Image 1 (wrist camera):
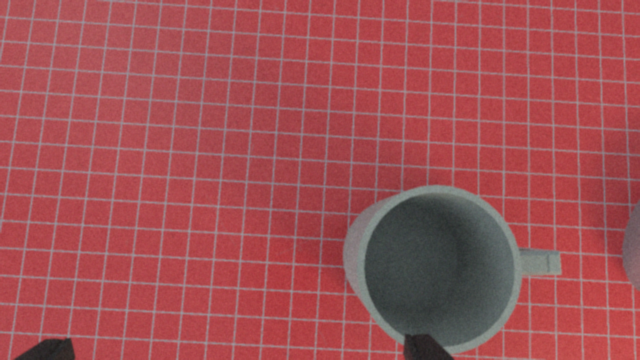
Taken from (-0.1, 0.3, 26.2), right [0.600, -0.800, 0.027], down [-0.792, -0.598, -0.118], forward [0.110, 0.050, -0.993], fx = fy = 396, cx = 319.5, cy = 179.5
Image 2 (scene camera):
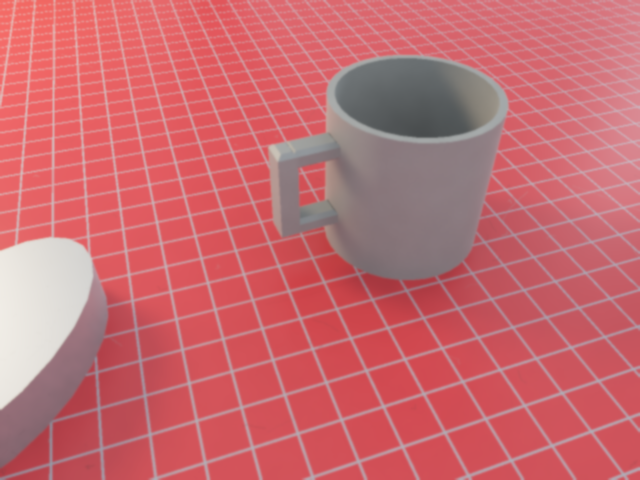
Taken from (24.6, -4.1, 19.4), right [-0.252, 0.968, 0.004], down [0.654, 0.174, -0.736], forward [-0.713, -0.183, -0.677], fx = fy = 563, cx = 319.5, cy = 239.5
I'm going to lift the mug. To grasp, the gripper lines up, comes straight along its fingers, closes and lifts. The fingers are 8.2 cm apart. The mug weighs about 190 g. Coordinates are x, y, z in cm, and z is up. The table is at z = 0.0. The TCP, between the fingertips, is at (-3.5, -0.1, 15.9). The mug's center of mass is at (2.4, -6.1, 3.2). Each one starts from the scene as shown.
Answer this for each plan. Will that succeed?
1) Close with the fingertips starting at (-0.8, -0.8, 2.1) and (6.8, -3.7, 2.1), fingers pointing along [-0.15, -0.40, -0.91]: No
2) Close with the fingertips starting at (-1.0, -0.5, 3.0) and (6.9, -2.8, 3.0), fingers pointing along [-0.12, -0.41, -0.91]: No
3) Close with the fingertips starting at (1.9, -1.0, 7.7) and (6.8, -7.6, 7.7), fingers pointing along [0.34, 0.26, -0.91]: No
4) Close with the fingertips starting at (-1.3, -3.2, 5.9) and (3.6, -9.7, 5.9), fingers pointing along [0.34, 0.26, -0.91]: Yes
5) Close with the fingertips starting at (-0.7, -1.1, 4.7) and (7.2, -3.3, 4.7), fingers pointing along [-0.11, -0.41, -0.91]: No
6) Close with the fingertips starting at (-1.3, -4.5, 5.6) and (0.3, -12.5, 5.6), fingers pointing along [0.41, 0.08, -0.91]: No
